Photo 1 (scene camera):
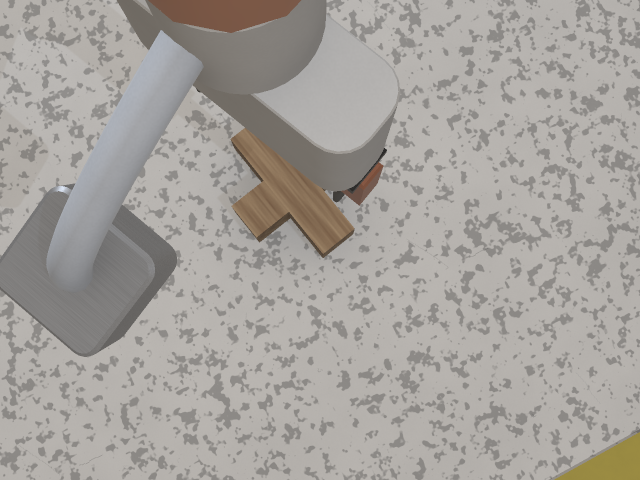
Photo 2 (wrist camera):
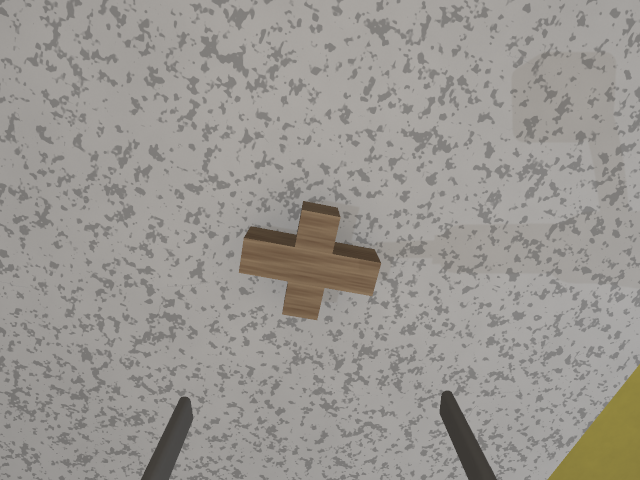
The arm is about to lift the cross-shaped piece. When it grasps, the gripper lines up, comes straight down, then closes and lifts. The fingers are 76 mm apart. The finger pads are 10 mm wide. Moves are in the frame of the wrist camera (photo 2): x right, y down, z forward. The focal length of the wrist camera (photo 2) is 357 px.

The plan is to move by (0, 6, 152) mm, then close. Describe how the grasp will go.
The fingers miss it, and close on air.
